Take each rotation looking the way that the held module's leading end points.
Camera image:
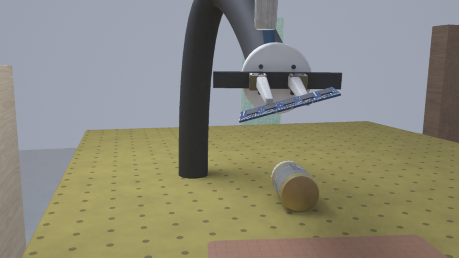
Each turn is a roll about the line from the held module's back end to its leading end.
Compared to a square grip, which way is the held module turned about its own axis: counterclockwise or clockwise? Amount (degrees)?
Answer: clockwise, 17 degrees
